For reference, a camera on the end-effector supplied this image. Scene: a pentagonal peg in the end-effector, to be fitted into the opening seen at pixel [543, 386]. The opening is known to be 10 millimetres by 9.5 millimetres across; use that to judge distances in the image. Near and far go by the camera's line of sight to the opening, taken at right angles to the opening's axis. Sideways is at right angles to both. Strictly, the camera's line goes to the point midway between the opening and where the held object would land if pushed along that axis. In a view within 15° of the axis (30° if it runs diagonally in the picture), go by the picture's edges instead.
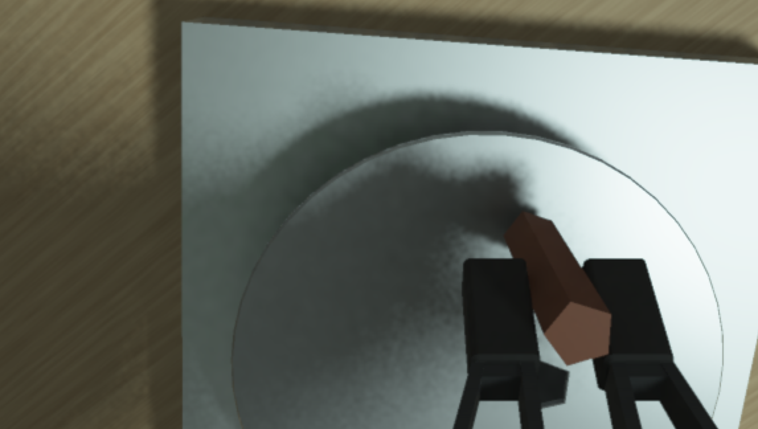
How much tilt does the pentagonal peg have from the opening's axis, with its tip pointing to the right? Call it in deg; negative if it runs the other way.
-0.3
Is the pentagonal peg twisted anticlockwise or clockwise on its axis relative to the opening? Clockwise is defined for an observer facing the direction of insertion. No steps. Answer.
anticlockwise
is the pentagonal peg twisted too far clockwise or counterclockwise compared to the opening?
counterclockwise
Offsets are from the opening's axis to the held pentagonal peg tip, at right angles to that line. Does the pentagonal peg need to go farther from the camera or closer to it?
Farther from the camera, by 29 mm.
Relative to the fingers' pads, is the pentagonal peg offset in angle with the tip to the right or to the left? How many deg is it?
0.4° left
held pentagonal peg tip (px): [529, 235]
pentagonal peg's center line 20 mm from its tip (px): [549, 275]
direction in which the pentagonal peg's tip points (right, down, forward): [-0.01, -0.29, 0.96]
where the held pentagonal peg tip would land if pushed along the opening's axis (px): [526, 228]
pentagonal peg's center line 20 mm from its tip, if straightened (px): [549, 275]
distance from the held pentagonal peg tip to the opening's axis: 30 mm
